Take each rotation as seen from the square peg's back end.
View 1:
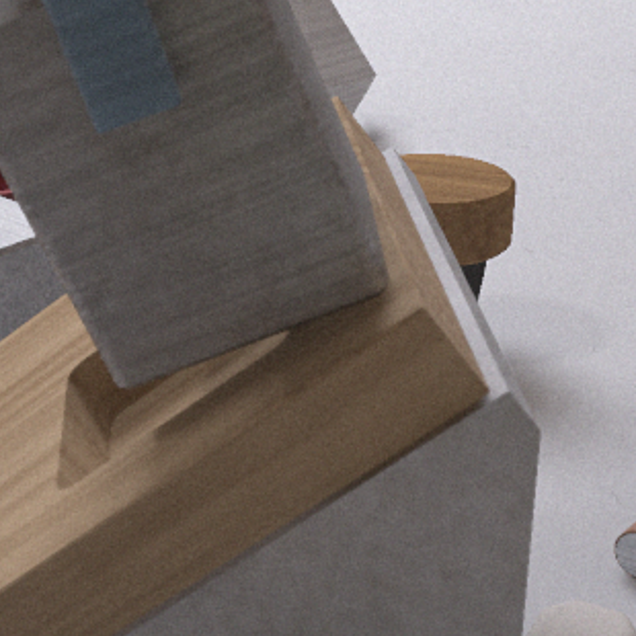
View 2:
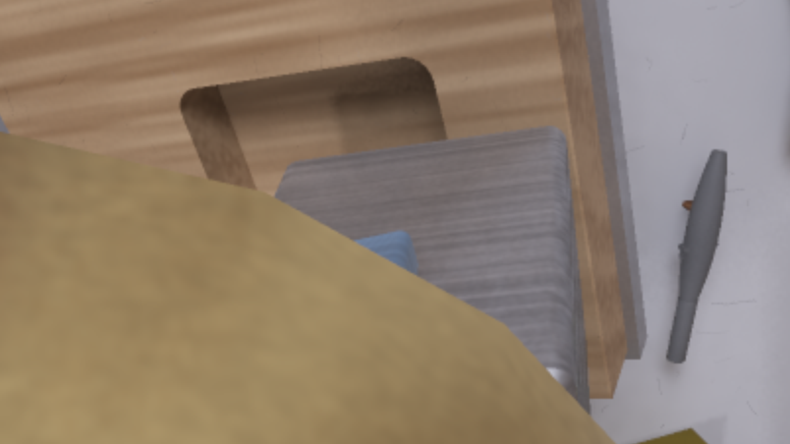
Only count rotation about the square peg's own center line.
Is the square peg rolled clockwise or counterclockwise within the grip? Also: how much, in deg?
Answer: Clockwise, 3°
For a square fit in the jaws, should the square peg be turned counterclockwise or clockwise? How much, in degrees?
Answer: Counterclockwise, 3°
